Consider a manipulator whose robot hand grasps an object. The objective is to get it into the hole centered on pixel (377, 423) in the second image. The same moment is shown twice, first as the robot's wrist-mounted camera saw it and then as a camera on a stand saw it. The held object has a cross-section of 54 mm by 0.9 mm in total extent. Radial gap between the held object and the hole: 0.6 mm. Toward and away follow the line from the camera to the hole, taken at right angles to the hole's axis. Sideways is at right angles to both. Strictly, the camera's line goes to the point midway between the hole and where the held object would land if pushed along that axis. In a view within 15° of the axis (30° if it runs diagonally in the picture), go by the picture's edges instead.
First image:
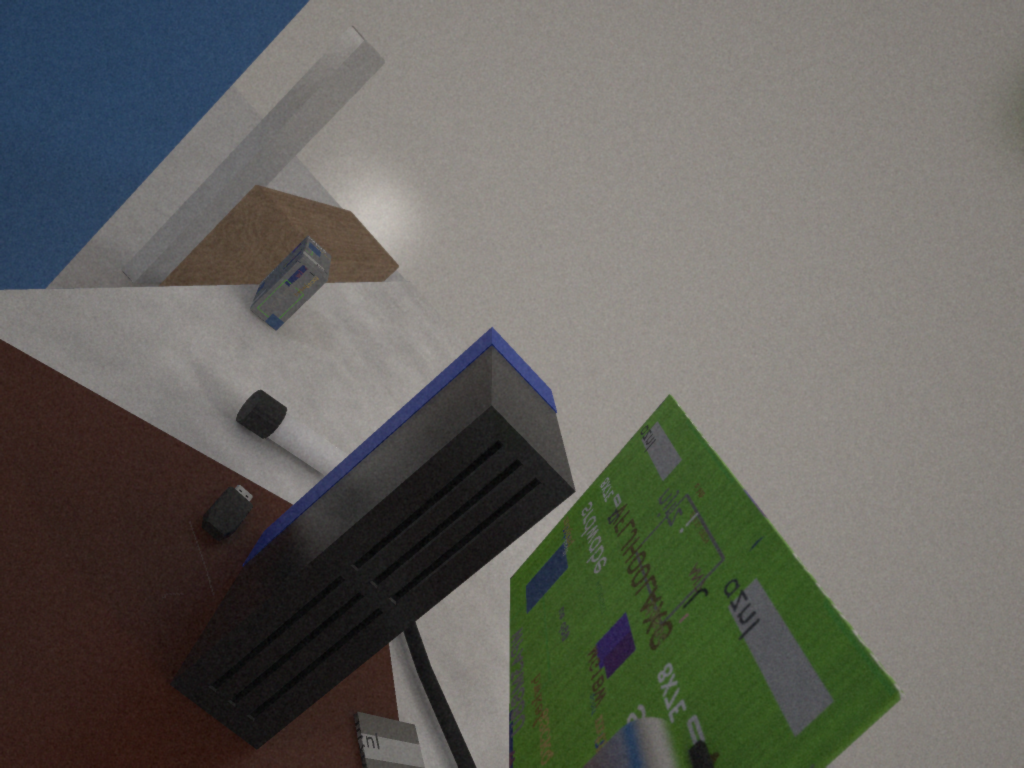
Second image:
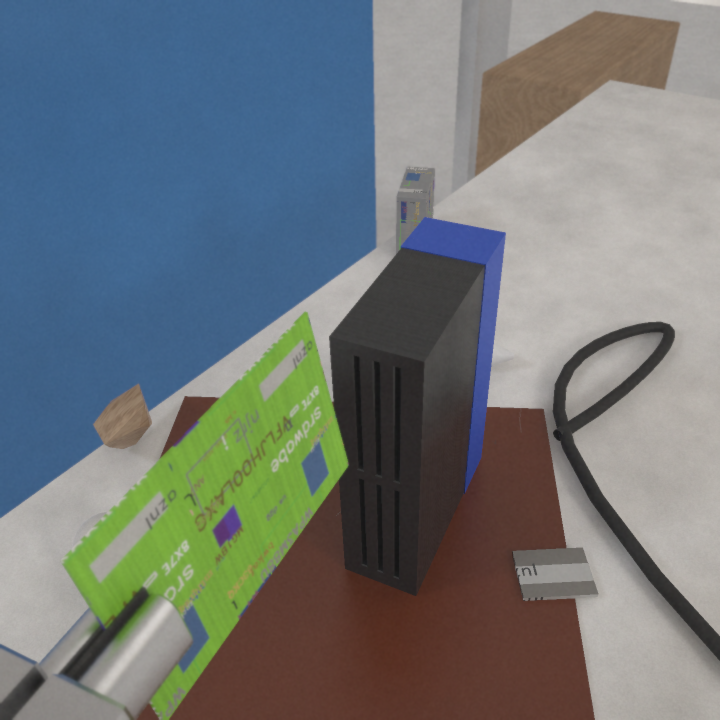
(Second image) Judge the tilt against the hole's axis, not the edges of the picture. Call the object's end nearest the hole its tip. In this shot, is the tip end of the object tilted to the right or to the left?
It's tilted to the right.

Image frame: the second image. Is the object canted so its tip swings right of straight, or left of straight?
Right

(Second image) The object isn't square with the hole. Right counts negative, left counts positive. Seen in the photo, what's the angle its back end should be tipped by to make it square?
-2°

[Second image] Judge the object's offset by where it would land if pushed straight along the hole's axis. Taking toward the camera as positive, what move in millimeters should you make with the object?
-40 mm

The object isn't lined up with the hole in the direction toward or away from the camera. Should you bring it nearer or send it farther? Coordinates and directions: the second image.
Farther

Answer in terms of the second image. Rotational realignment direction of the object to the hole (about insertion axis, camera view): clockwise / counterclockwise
clockwise

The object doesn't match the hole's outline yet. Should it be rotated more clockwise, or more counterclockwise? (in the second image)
It should be rotated more clockwise.

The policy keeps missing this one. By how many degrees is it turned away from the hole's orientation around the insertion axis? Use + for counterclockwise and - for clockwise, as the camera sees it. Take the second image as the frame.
11°
